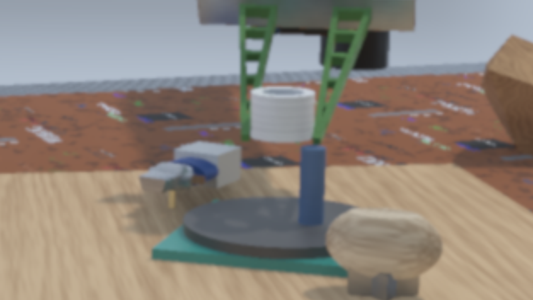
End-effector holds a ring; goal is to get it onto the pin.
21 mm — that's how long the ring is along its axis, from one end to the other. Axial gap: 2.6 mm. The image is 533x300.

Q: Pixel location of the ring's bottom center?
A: (282, 136)
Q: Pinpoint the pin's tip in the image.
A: (313, 147)
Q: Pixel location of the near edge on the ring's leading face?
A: (281, 142)
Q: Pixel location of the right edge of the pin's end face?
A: (326, 147)
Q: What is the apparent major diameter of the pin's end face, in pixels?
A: 26 px
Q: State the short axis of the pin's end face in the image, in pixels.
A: 5 px
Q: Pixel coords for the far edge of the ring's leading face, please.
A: (282, 130)
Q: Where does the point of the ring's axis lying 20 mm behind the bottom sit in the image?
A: (282, 93)
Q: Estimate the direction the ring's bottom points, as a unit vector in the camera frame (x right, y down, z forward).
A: [-0.02, 0.98, 0.19]
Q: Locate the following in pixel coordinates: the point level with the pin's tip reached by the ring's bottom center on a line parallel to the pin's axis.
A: (281, 142)
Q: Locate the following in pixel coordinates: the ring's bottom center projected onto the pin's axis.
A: (313, 142)
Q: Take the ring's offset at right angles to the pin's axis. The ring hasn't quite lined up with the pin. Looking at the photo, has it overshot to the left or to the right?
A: It has overshot to the left.
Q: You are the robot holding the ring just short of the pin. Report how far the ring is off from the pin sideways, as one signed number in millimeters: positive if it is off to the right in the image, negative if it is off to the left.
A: -14.5 mm
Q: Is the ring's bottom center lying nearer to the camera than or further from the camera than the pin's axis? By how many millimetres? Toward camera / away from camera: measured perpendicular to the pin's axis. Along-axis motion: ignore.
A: Hard to tell from this view: probably between 1.0 mm further and 17.0 mm further. A closer look or another angle would help.
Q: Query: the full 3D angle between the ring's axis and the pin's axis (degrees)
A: 0.5°
